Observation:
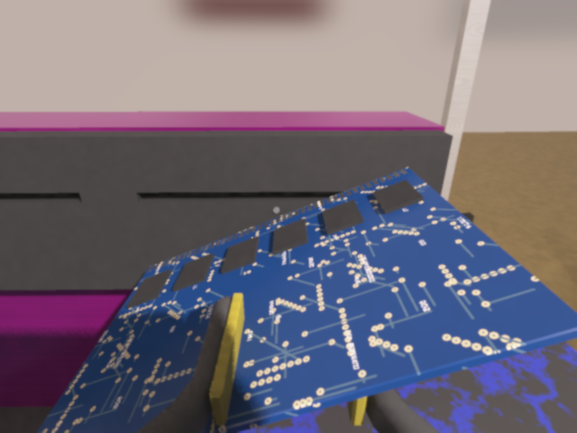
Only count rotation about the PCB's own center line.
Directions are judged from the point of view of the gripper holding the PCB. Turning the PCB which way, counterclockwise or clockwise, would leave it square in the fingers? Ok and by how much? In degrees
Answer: Clockwise, 22.9°
